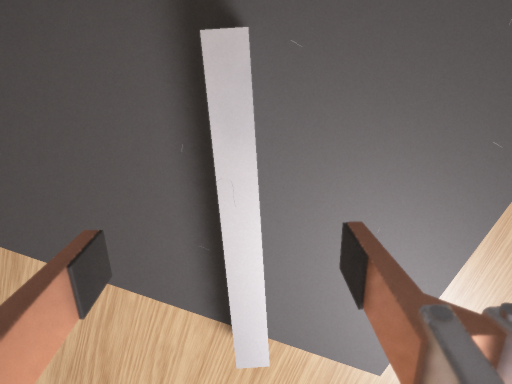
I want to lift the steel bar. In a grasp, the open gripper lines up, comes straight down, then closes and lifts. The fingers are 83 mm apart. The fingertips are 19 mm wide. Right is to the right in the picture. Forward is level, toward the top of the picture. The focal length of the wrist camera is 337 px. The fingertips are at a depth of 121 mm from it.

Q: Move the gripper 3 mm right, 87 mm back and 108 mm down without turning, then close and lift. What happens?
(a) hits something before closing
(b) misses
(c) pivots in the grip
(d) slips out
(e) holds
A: c
